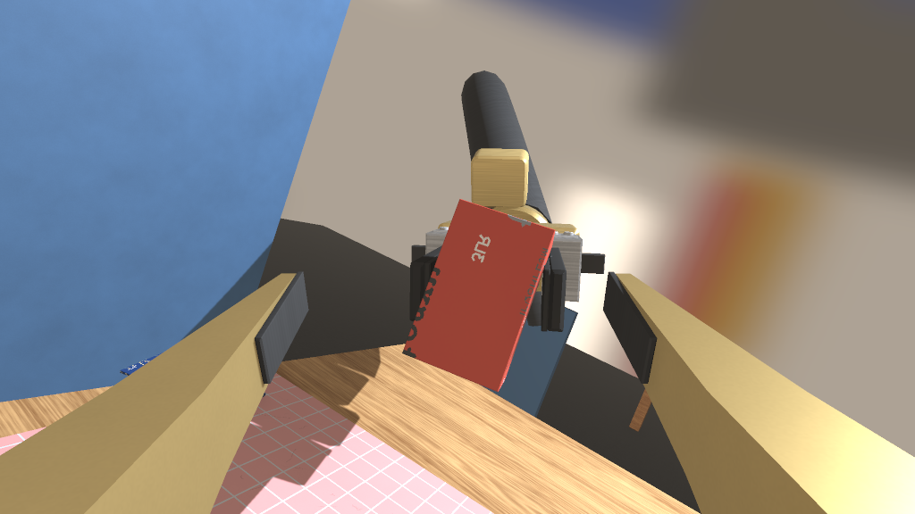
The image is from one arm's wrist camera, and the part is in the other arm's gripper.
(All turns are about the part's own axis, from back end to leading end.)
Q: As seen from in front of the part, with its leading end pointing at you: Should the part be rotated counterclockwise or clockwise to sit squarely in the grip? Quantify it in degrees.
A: 16 degrees counterclockwise
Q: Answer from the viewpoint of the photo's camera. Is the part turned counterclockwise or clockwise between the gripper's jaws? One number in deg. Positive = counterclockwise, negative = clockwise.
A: -16
